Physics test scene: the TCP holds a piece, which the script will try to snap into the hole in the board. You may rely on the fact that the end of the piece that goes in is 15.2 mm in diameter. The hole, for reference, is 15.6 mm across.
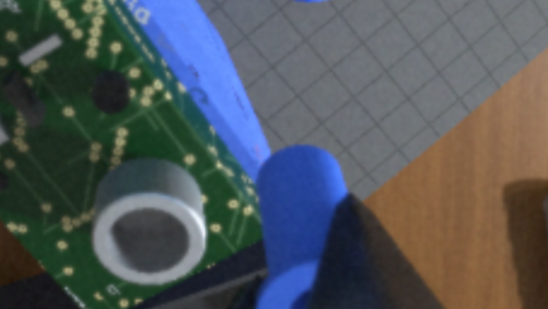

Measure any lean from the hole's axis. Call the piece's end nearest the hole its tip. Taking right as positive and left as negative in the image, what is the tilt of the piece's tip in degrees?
2°
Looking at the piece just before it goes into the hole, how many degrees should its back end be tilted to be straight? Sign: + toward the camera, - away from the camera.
+3°
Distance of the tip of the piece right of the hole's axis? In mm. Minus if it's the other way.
29
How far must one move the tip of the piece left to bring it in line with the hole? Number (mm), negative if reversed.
29
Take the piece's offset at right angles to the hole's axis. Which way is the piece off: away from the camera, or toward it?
toward
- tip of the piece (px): (298, 180)
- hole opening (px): (148, 241)
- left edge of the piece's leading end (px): (256, 185)
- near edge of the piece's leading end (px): (296, 145)
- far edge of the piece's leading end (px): (301, 213)
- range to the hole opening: 16.6 cm
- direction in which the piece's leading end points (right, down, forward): [-0.13, -0.34, 0.93]
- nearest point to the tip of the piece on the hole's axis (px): (148, 258)
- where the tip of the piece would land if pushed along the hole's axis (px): (294, 164)
